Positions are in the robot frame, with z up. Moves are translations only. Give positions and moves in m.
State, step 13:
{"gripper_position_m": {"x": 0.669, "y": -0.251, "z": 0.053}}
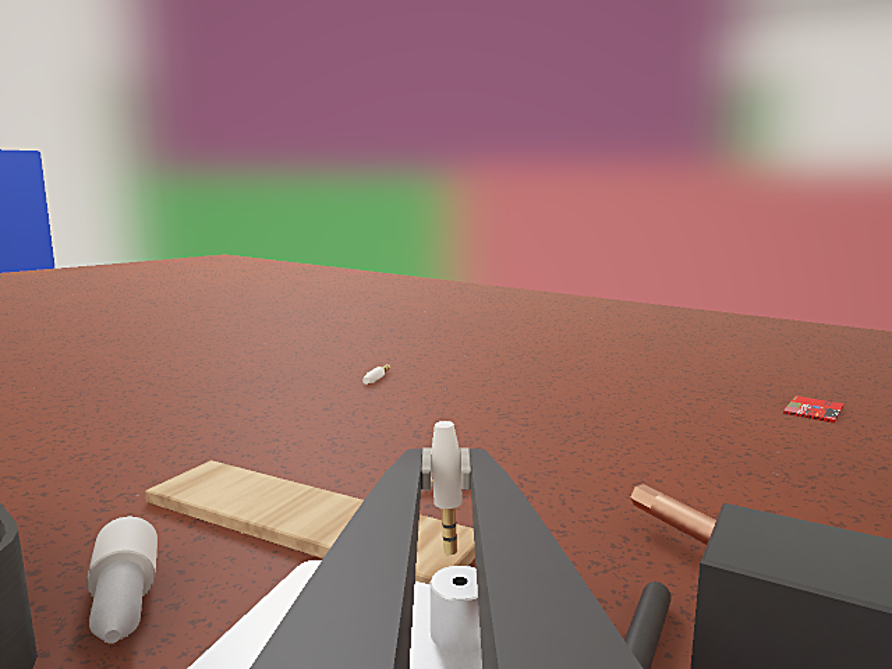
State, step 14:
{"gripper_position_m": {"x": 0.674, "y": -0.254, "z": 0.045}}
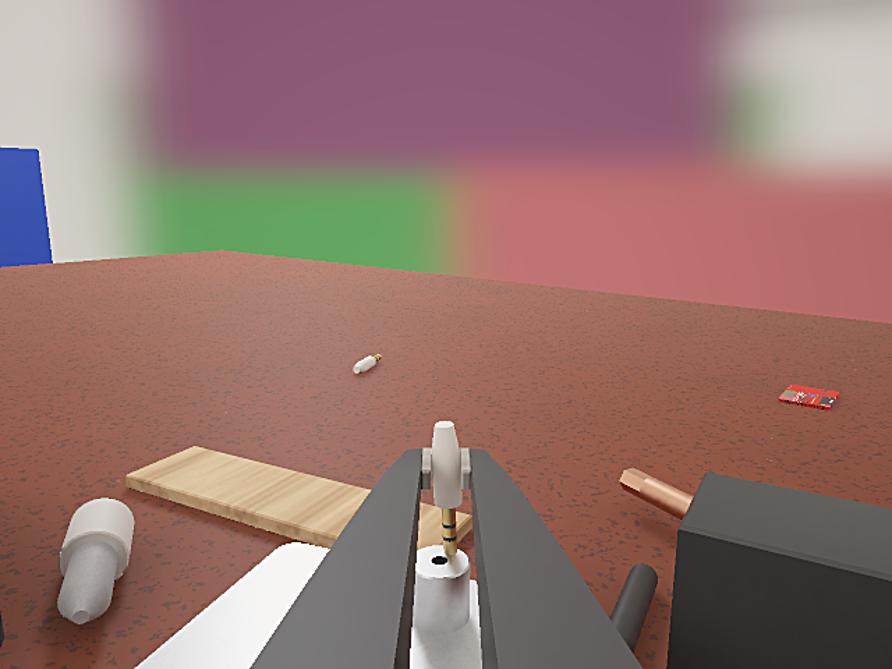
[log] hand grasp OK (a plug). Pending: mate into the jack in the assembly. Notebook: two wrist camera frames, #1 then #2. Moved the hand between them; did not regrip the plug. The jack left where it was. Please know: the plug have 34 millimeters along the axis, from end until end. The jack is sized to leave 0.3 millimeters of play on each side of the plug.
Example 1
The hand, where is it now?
{"x": 0.674, "y": -0.254, "z": 0.045}
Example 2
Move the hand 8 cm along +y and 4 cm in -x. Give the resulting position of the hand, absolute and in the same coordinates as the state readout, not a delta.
{"x": 0.634, "y": -0.174, "z": 0.045}
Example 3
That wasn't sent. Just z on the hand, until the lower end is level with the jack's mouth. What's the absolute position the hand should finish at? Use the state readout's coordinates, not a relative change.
{"x": 0.674, "y": -0.254, "z": 0.045}
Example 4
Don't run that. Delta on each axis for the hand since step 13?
{"x": 0.005, "y": -0.003, "z": -0.008}
